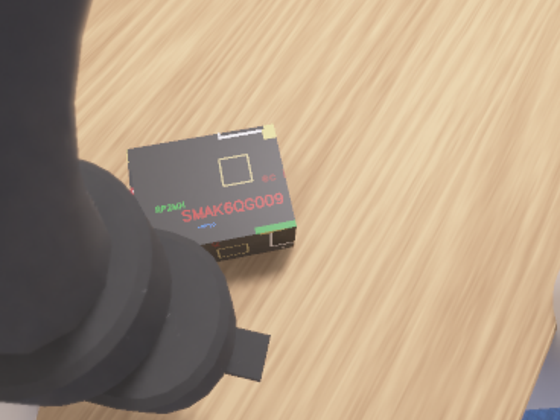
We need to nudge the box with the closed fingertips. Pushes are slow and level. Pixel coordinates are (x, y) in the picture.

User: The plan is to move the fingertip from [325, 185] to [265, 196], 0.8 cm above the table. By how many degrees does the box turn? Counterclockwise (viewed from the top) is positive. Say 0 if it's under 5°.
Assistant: 0
